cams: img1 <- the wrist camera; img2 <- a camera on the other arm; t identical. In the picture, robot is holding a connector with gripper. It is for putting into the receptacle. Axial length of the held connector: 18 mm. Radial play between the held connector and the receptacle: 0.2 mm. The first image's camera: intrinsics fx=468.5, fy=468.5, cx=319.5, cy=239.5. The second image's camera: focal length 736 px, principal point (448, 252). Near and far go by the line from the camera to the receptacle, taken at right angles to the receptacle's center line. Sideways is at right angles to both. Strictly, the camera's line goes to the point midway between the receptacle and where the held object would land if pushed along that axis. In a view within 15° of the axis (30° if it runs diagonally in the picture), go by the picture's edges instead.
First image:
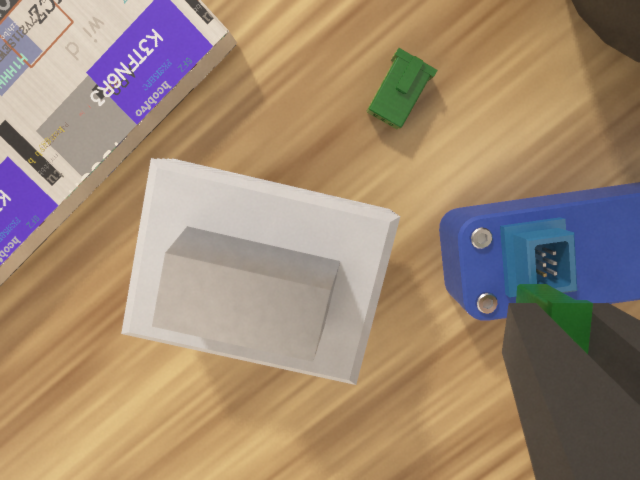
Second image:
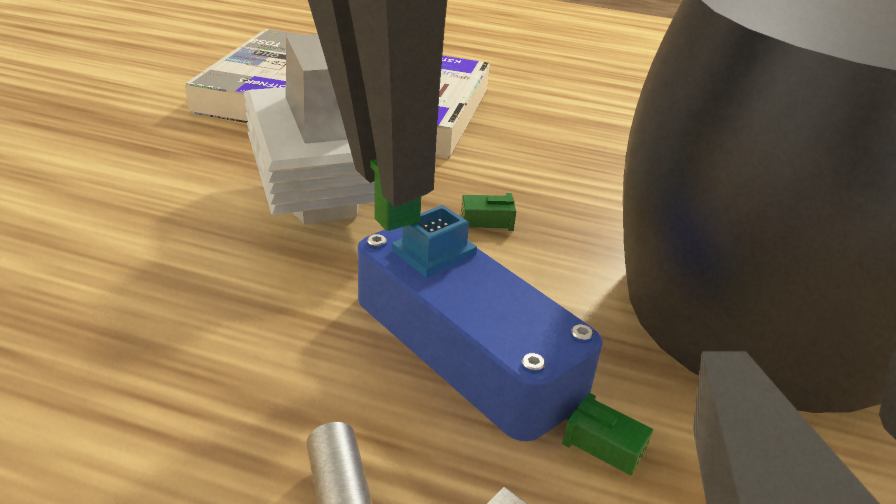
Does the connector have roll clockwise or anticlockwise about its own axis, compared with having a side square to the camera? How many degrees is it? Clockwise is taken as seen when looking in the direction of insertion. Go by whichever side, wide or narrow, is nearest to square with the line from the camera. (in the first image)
anticlockwise, 34°

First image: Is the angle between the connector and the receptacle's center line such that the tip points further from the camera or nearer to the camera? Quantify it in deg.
0°

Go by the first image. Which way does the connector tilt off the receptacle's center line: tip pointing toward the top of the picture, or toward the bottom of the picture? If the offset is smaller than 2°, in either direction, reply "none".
none

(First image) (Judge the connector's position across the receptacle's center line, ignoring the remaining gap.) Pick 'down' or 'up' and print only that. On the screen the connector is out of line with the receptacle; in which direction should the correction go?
up

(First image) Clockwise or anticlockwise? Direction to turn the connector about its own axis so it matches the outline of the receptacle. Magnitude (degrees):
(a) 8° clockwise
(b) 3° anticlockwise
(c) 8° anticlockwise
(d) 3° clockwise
c

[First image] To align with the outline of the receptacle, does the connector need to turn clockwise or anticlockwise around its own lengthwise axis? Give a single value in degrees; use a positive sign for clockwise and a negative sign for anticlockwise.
-8
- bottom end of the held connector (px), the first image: (530, 305)
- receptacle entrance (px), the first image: (552, 265)
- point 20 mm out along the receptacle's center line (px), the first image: (604, 288)
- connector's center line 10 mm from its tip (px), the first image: (551, 319)
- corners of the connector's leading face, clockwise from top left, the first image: (516, 283), (548, 283), (545, 326), (513, 326)
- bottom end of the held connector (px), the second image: (397, 220)
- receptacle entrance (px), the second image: (436, 220)
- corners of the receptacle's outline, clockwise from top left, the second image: (411, 220), (442, 207), (460, 220), (430, 233)
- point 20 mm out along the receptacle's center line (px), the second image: (440, 154)
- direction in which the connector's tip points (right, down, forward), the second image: [-0.06, 0.82, 0.57]
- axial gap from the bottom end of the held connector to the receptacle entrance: 0.2 mm
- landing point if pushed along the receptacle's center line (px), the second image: (397, 220)
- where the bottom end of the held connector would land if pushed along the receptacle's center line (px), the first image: (530, 305)
